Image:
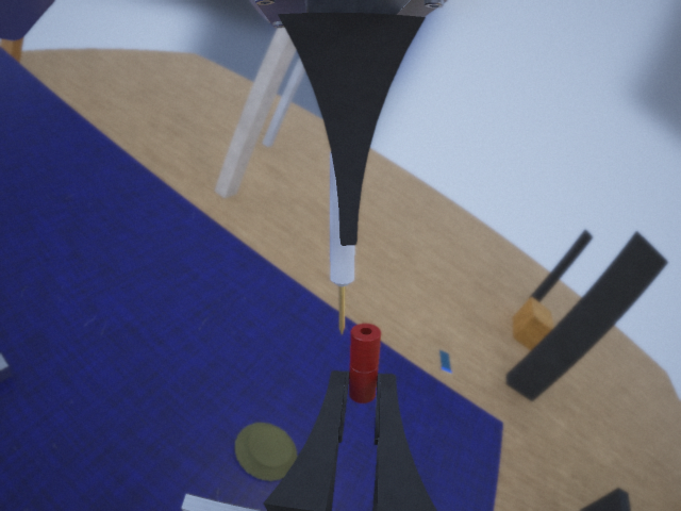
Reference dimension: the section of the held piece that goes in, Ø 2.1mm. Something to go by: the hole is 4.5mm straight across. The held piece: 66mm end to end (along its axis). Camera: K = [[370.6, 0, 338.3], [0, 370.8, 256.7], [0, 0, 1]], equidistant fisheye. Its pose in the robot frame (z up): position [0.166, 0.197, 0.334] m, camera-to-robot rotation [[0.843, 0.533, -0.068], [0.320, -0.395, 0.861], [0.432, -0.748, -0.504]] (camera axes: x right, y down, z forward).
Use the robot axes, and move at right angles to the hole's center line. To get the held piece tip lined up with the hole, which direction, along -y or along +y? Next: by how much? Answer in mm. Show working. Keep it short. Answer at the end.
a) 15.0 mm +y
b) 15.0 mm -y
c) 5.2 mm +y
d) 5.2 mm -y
Move right ≈ 8.8 mm, along [0.86, 0.27, 0.43]
Move to the far side ≈ 2.9 mm, along [-0.24, 0.96, -0.12]
y: 8.8 × 0.27 + 2.9 × 0.96 = 5.2 mm
Answer: c
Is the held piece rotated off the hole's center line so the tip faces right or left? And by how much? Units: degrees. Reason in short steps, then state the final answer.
Tip at (341, 334)
30 mm back along its center line: (342, 257)
If it were straight, that would be at (342, 259)
The difference has a component of 0.5 px left
At about 3.09 px/mm, that's 0.5 / 3.09 = 0.2 mm
Its tail end leans asin(0.2 / 30) = 0° that way
Answer: 0°
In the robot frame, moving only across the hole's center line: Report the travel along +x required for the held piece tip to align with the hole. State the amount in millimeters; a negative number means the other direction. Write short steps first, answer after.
Move right ≈ 8.8 mm, along [0.86, 0.27, 0.43]
Move to the far side ≈ 2.9 mm, along [-0.24, 0.96, -0.12]
x: 8.8 × 0.86 + 2.9 × -0.24 = 6.9 mm
Answer: 6.9
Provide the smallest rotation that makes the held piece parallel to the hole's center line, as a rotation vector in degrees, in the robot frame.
[2, 1, 1]
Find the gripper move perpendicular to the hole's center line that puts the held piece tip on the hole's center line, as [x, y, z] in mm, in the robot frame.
[6.9, 5.1, 3.5]
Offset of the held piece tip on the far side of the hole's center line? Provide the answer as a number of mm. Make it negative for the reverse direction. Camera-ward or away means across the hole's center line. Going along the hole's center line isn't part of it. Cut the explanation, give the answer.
-2.9
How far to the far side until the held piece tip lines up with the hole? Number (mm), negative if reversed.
2.9
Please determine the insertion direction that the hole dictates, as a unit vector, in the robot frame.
[0.45, 0.00, -0.89]
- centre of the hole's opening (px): (366, 331)
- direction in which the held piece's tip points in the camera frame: [0.00, 0.93, 0.38]
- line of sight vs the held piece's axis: 56°
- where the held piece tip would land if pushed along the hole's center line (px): (341, 335)
